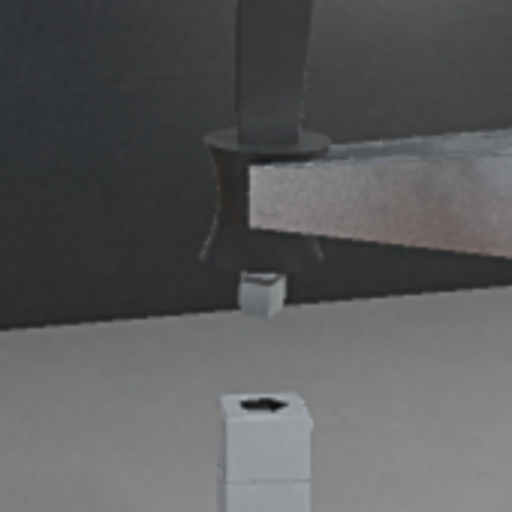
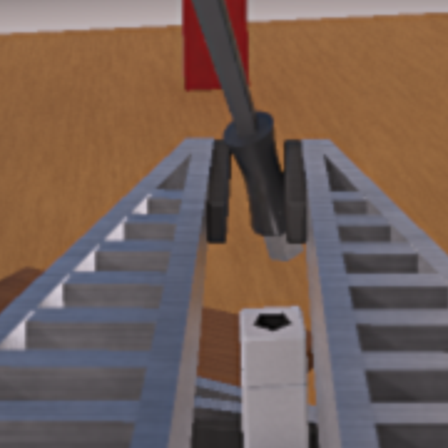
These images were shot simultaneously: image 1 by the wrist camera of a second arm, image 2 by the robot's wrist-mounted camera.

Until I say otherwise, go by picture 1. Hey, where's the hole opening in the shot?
(262,404)
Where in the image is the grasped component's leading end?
(259,308)
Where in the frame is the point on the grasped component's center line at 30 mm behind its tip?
(274,17)
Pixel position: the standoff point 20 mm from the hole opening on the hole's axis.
(263,207)
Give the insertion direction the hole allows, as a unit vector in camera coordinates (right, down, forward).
[-0.01, 0.98, 0.21]
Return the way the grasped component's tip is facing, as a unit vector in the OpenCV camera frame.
[-0.05, 0.89, 0.46]
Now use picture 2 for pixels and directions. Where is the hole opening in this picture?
(272,321)
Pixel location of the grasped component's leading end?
(287,253)
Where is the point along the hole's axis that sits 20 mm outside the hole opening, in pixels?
(269,178)
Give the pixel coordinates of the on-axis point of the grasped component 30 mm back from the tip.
(221,42)
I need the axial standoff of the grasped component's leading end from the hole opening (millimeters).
9.4 mm
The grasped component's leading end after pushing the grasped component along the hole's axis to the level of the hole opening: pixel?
(288,320)
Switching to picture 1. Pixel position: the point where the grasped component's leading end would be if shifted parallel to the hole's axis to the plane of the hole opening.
(259,398)
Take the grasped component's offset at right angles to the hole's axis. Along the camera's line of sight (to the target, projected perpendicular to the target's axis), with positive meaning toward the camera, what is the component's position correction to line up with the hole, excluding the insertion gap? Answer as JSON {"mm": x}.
{"mm": 2.1}
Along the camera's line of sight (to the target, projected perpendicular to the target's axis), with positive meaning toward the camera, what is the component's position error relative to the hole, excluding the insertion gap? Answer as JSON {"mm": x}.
{"mm": -2.1}
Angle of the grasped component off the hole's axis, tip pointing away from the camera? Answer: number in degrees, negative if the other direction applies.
15
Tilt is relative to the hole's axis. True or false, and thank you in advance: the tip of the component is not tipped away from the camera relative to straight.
False
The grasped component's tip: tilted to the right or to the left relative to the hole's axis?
left
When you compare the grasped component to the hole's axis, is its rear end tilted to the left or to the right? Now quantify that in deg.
right, 2°
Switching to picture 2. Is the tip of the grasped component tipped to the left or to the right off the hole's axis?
right
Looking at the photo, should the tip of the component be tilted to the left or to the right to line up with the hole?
To the left.
